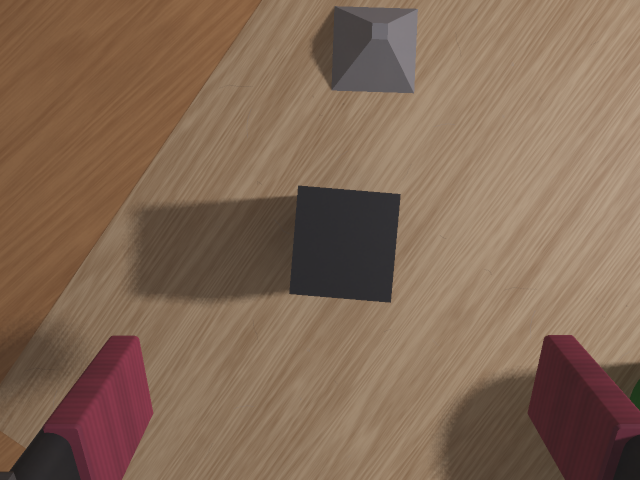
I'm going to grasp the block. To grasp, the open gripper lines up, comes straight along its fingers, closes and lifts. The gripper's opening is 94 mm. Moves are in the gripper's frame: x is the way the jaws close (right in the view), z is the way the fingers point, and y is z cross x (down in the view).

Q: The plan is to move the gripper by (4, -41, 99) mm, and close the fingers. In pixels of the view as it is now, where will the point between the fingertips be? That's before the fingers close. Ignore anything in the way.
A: (341, 136)

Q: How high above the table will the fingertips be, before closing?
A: 52 mm

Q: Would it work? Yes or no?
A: No

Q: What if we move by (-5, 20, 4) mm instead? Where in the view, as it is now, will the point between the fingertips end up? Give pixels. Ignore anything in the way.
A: (319, 425)

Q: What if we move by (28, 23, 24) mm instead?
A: (427, 386)

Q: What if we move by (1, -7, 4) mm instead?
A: (344, 340)

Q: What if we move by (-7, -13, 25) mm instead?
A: (311, 280)
